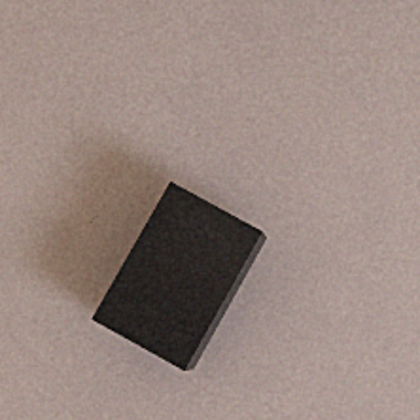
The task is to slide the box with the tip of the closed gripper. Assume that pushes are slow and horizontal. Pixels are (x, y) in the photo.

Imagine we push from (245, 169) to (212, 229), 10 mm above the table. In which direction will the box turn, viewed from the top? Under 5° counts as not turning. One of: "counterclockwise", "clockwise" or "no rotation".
no rotation
